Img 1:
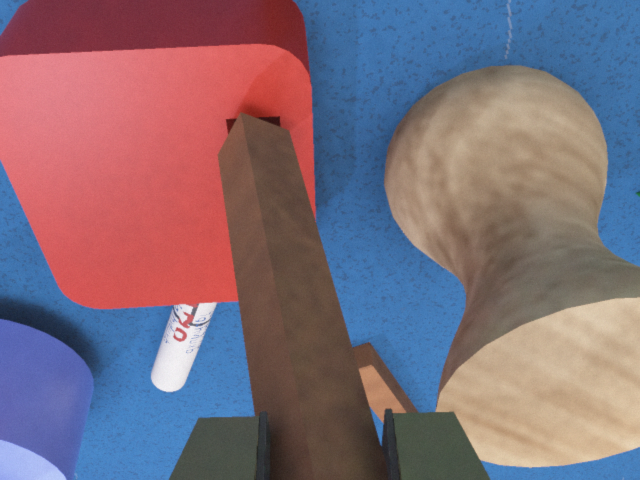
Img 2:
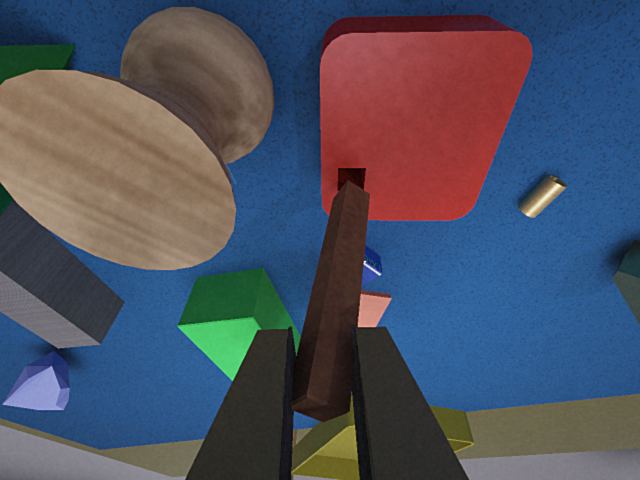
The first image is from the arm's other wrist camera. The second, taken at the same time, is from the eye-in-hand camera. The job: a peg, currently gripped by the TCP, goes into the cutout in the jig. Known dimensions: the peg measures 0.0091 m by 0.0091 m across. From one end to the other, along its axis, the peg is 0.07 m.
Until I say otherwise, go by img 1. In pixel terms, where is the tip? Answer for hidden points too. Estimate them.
[252, 140]

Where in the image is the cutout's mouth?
[255, 139]

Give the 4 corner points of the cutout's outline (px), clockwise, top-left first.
[225, 118], [279, 116], [282, 159], [231, 162]

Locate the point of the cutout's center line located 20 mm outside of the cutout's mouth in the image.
[253, 213]

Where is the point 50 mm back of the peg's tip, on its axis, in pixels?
[306, 390]

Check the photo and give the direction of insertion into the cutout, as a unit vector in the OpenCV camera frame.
[-0.06, -0.69, 0.72]

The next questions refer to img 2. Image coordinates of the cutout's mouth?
[351, 179]

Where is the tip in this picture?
[351, 195]

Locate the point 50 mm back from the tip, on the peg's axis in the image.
[330, 319]

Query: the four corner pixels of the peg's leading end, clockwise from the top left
[348, 181], [368, 193], [354, 208], [335, 197]

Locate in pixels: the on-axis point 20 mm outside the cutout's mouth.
[354, 216]

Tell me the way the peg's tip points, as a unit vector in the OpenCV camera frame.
[0.17, -0.68, 0.72]

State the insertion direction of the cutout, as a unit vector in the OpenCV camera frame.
[0.03, -0.69, 0.72]

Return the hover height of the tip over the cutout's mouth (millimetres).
4.9 mm

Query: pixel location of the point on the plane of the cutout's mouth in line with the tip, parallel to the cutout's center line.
[351, 187]

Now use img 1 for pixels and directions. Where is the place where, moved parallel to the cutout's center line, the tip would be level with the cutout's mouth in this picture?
[253, 124]

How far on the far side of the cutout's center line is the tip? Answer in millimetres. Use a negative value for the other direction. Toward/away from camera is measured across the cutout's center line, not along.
-3.2

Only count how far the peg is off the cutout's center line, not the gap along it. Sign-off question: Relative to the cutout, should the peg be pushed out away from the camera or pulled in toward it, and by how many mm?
Out away from the camera, 3.2 mm

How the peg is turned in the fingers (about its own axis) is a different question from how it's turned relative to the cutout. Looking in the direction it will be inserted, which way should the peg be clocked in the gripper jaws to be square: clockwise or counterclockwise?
Counterclockwise

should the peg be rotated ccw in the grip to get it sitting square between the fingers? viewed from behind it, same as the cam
yes

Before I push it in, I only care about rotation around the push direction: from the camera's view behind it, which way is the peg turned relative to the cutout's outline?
Clockwise

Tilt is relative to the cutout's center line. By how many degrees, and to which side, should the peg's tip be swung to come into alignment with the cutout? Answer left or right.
8 degrees, right

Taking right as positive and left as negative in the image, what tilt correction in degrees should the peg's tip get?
8°

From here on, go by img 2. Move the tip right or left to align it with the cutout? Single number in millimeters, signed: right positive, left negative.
0.3

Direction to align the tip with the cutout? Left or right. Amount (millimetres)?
Right, 0.3 mm
